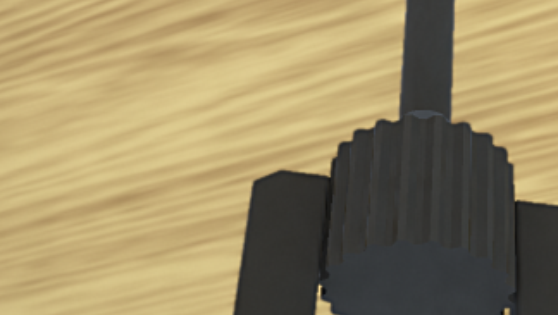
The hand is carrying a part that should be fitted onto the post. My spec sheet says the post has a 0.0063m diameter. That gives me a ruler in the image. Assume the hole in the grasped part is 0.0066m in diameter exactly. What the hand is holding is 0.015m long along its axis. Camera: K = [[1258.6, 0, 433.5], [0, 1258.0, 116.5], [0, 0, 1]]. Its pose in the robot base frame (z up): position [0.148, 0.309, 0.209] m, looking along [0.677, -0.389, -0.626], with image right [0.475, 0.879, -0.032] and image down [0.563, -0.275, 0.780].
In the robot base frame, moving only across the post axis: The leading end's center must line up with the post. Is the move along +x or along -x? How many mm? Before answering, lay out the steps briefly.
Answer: Move right ≈ 0.0 mm, along [0.51, 0.86, 0.00]
Move farther from the camera ≈ 7.0 mm, along [0.86, -0.51, 0.00]
x: 0.0 × 0.51 + 7.0 × 0.86 = 6.0 mm
Answer: 6.0 mm +x

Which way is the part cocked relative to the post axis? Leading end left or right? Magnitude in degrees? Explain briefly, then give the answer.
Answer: Leading end at [422, 171]
10 mm back along its center line: [419, 250]
If it were straight, that would be at [418, 250]
The difference has a component of 0.2 px right
At about 9.81 px/mm, that's 0.2 / 9.81 = 0.0 mm
Its back end leans asin(0.0 / 10) = 0° that way
Answer: 0°

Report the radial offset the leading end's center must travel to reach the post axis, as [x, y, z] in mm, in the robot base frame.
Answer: [6.1, -3.6, 0.0]

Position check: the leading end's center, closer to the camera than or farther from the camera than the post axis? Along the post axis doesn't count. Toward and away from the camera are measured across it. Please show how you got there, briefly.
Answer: Leading end at [422, 171], post at [424, 126]
Gap along the axis ≈ 11.7 mm
Pushed straight on, it lands at [426, 88]
Its miss has a component of 38.6 px closer to the camera
Scale that way ≈ 5.49 px/mm
Offset = 38.6 / 5.49 = 7.0 mm
Answer: Closer
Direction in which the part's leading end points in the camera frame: [0.03, -0.78, 0.63]
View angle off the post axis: 52°
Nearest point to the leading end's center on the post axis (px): [420, 209]
